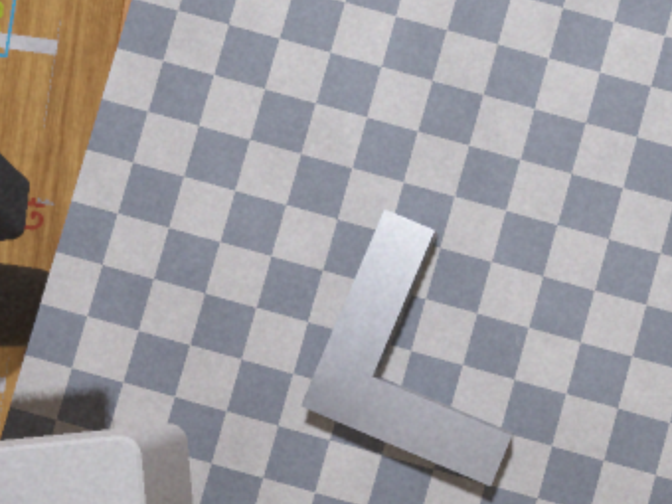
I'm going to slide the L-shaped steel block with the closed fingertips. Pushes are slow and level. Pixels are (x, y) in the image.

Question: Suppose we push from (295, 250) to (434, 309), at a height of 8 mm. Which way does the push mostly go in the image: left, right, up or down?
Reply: right

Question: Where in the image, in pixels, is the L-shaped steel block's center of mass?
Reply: (396, 364)

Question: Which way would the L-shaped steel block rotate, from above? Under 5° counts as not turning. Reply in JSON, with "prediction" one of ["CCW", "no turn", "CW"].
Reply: {"prediction": "CW"}
